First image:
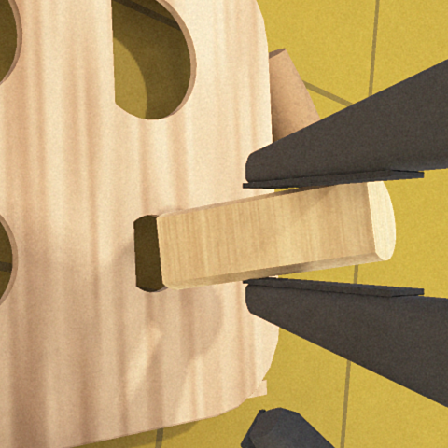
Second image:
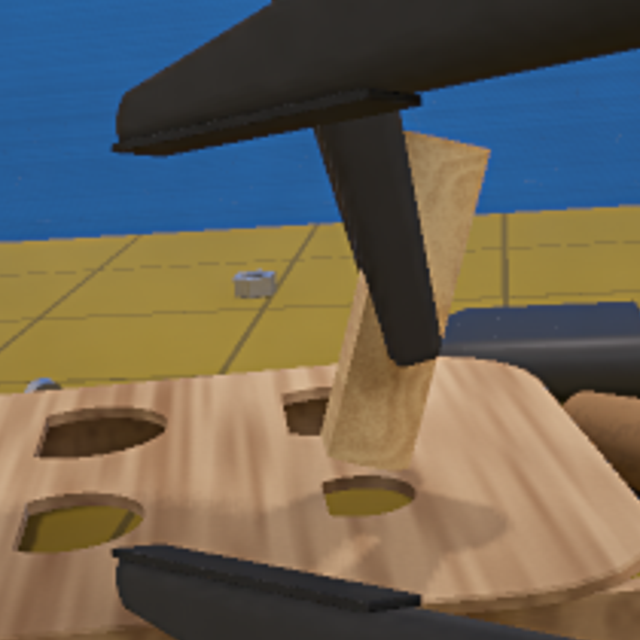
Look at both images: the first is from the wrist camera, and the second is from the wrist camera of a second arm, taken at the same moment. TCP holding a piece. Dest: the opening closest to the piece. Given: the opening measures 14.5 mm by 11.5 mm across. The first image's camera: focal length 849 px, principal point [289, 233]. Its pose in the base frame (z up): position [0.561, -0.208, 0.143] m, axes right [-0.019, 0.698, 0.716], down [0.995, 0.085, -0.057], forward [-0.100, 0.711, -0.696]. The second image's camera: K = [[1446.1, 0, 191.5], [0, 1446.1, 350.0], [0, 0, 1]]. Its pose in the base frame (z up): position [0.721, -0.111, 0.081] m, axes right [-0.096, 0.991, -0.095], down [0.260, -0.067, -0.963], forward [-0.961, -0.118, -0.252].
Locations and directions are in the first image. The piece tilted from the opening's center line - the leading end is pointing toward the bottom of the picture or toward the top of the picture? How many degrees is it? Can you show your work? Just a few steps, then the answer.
Leading end at [172, 251]
30 mm back along its center line: [323, 226]
If it were straight, that would be at [292, 243]
The difference has a component of 15.2 px toward the top of the picture
At about 6.25 px/mm, that's 15.2 / 6.25 = 2.4 mm
Its rear end leans asin(2.4 / 30) = 5° that way, so its leading end points toward the bottom of the picture
Answer: 5° down
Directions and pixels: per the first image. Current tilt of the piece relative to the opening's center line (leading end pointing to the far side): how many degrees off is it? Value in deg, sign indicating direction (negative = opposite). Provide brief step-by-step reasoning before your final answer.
If it were straight, the piece would be seen about 38° from end-on
It's seen about 56° from end-on
Its rear end leans 56 - 38 = 18° to the far side, so its leading end points to the near side
Answer: -18
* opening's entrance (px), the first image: [153, 253]
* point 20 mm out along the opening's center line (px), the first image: [225, 248]
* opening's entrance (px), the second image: [358, 495]
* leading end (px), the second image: [354, 452]
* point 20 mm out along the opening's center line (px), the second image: [347, 342]
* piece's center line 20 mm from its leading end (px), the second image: [393, 297]
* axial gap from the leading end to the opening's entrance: 5.7 mm
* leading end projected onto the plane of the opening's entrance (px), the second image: [357, 495]
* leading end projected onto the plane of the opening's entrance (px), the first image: [153, 252]
